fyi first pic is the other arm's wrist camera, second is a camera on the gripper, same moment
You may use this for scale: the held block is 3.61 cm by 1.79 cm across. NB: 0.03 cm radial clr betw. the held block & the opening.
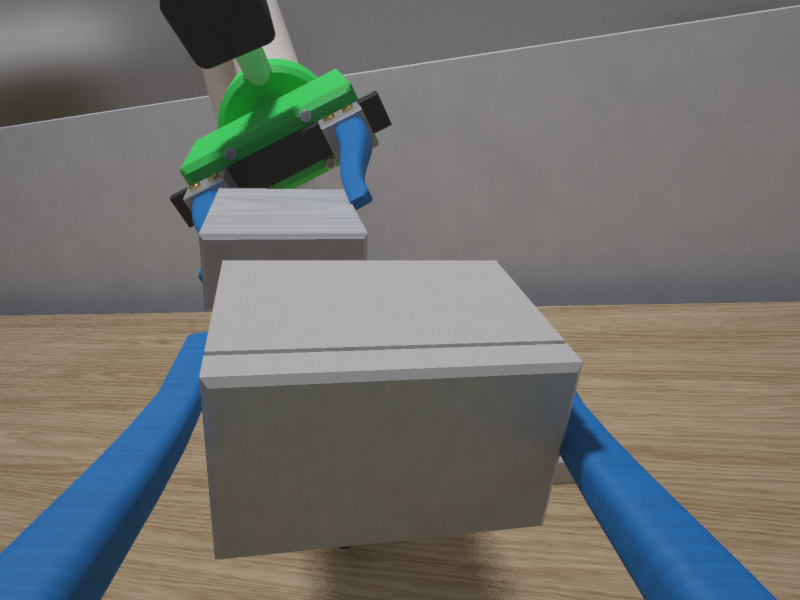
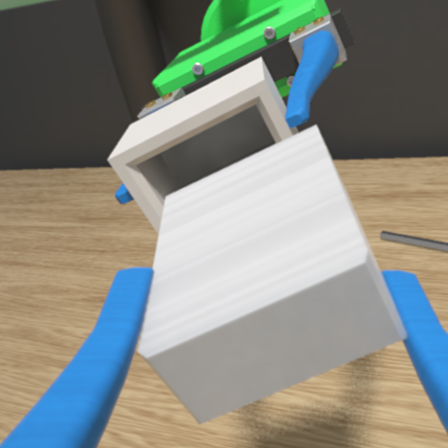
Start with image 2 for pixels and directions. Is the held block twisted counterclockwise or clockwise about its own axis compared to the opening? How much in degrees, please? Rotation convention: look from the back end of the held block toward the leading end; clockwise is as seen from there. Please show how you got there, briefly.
Across its leading end, its midline runs from (190, 224) to (327, 160)
Matched to the opening, that would run from (191, 224) to (327, 159)
So it's rolled about 1° clockwise
So: clockwise, 1°

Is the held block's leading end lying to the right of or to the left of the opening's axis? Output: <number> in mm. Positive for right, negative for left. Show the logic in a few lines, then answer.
Leading end at (258, 192), opening at (211, 166)
Gap along the axis ≈ 30.3 mm
Pushed straight in, it lands at (256, 150)
Its miss has a component of 43.2 px right
Scale that way ≈ 3.72 px/mm
Offset = 43.2 / 3.72 = 11.6 mm
So: 11.6

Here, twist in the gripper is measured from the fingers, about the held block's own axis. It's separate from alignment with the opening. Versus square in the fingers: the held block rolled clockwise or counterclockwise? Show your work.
Across its leading end, its midline runs from (190, 224) to (327, 160)
Square in the fingers, that would run from (180, 192) to (333, 193)
So it's rolled about 28° counterclockwise
So: counterclockwise

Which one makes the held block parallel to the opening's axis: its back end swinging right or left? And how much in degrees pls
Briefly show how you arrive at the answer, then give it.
Leading end at (258, 192)
50 mm back along its center line: (276, 339)
If it were straight, that would be at (264, 320)
The difference has a component of 13.9 px right
At about 6.72 px/mm, that's 13.9 / 6.72 = 2.1 mm
Its back end leans asin(2.1 / 50) = 2° that way, so its leading end points left
So: left, 2°

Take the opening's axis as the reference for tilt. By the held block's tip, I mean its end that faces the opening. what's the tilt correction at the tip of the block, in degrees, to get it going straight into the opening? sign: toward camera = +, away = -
-4°

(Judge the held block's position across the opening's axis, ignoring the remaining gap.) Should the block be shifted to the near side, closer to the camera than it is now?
No

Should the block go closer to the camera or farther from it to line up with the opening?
Farther
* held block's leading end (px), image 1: (286, 274)
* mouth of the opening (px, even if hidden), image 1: (362, 333)
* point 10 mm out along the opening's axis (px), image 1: (355, 308)
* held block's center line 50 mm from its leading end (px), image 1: (283, 219)
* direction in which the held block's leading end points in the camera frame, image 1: [0.21, 0.37, -0.91]
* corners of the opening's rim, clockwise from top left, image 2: (134, 167), (255, 106), (287, 166), (171, 222)
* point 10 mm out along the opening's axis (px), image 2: (209, 180)
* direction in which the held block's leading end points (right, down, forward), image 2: [-0.12, -0.52, 0.85]
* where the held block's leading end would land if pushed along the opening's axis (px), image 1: (289, 342)
